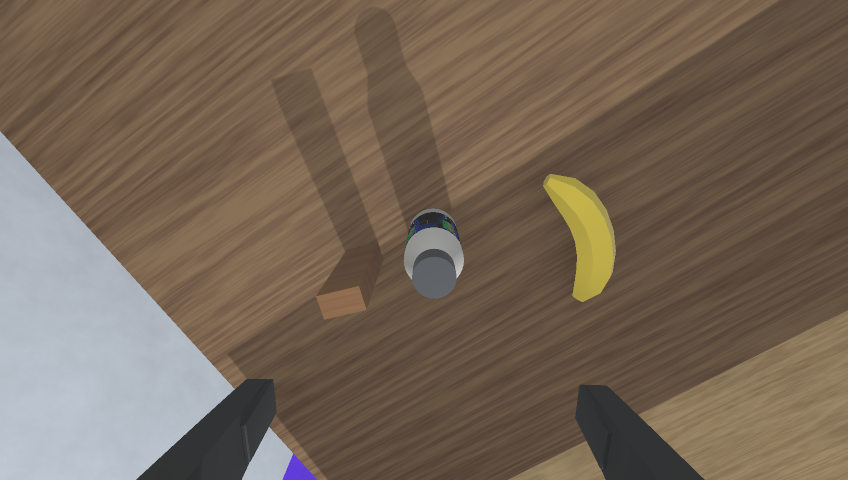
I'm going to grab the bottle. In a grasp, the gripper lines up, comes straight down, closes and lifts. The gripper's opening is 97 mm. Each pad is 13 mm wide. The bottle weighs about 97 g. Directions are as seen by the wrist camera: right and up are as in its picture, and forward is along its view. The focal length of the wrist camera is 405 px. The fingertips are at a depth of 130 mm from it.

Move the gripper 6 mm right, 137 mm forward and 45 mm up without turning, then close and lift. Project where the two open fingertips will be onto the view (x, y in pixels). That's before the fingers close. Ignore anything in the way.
[359, 248] and [506, 250]

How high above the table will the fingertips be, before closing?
95 mm

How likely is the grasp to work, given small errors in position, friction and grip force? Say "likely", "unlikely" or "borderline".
borderline
